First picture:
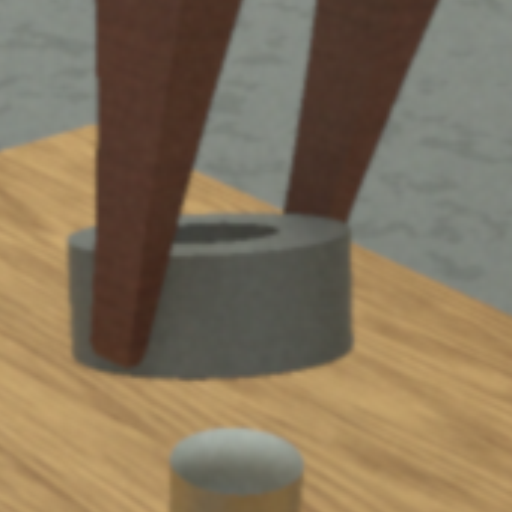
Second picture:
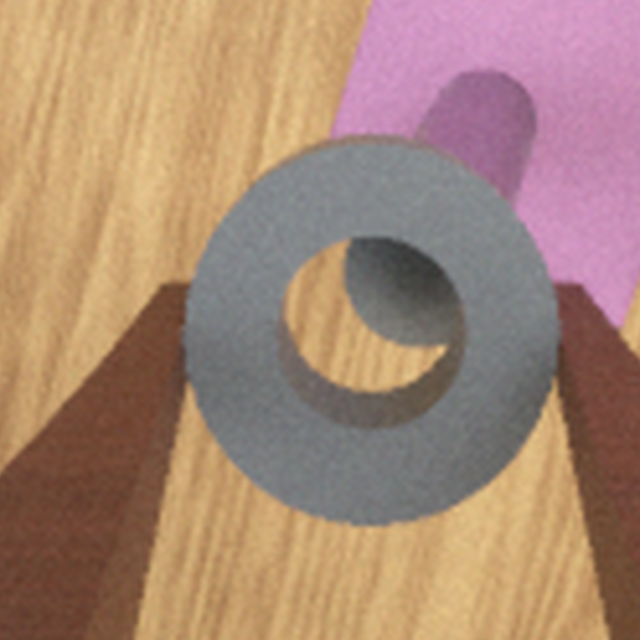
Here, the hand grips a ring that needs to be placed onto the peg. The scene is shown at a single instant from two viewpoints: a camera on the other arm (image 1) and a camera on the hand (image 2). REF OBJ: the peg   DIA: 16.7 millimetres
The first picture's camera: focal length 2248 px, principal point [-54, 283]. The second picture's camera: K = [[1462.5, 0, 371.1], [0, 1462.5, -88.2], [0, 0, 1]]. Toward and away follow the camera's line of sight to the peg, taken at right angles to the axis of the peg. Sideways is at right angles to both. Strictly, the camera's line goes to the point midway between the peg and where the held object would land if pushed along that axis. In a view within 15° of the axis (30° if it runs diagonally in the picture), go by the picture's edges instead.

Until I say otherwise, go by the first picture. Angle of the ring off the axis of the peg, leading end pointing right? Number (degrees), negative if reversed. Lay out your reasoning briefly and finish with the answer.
Leading end at [211, 351]
10 mm back along its center line: [208, 271]
If it were straight, that would be at [213, 277]
The difference has a component of 5.6 px left
At about 8.28 px/mm, that's 5.6 / 8.28 = 0.7 mm
Its rear end leans asin(0.7 / 10) = 4° that way, so its leading end points right
So: 4
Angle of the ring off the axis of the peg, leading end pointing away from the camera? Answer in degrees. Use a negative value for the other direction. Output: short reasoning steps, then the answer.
If it were straight, the ring would be seen about 63° from end-on
It's seen about 79° from end-on
Its rear end leans 79 - 63 = 16° away from the camera, so its leading end points toward the camera
So: -16
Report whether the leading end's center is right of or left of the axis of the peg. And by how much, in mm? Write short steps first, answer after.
Leading end at [211, 351], peg at [236, 460]
Gap along the axis ≈ 15.4 mm
Pushed straight on, it lands at [207, 459]
Its miss has a component of 28.7 px left
Scale that way ≈ 8.01 px/mm
Offset = 28.7 / 8.01 = 3.6 mm
So: Left, 3.6 mm
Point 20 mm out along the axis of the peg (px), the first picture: [242, 318]
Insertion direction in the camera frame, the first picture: [0.02, 0.90, 0.43]
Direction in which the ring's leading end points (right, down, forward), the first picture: [0.05, 0.99, 0.16]
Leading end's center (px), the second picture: [371, 303]
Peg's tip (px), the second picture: [415, 277]
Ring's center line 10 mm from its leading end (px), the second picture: [371, 322]
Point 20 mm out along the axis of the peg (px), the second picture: [383, 351]
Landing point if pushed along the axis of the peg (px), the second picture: [397, 250]
